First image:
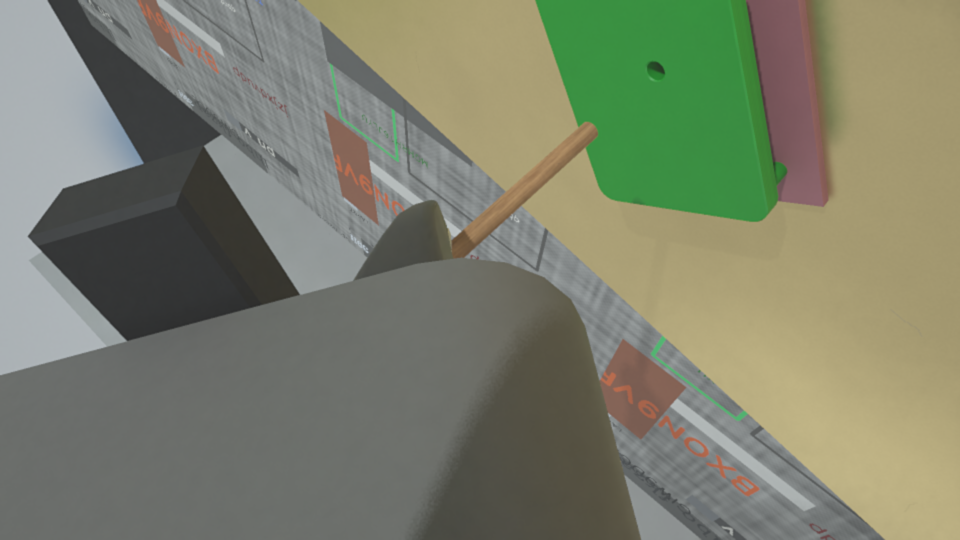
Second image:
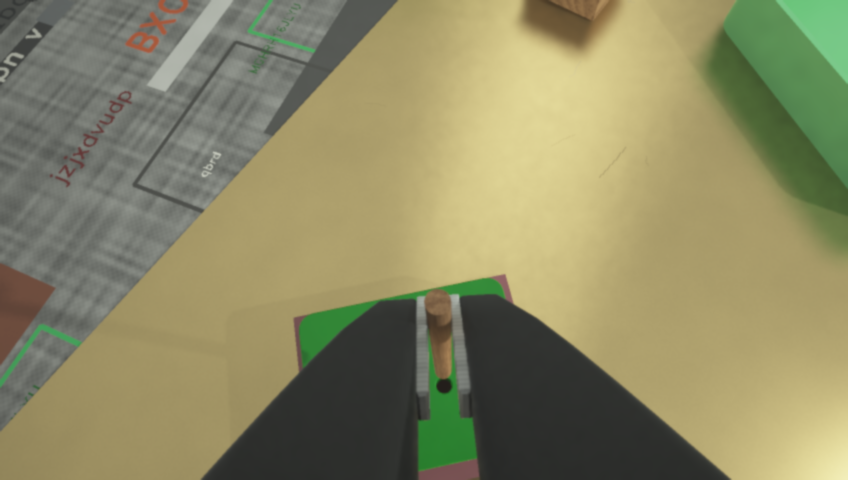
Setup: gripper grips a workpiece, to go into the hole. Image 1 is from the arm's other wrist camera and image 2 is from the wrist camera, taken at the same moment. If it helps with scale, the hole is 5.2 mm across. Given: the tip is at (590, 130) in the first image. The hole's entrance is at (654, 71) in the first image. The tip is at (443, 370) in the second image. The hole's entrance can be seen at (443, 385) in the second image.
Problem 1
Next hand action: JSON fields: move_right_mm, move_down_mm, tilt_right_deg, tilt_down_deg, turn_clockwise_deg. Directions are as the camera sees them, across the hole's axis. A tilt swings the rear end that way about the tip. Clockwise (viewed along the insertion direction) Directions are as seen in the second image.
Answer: {"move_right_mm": 0.0, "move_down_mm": -0.1, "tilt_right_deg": 0, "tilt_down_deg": 0, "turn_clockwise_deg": 0}
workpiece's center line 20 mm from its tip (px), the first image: (535, 179)
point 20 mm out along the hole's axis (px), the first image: (608, 113)
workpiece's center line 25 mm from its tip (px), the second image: (441, 351)
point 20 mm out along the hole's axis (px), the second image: (443, 374)
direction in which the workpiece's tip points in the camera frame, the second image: [0.05, 0.41, 0.91]
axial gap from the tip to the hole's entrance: 27 mm
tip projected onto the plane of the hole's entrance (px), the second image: (443, 385)
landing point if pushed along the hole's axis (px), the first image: (655, 71)
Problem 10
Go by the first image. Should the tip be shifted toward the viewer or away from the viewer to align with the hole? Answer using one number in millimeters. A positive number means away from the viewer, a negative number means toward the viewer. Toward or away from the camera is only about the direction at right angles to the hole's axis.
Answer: 0
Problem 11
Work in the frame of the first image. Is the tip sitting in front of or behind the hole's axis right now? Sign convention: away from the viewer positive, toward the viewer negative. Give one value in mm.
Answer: 0
